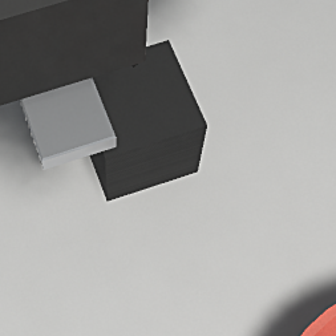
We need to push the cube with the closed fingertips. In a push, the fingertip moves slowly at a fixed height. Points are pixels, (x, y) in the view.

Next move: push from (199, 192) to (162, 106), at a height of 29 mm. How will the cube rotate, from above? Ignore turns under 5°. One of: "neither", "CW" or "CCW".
CCW
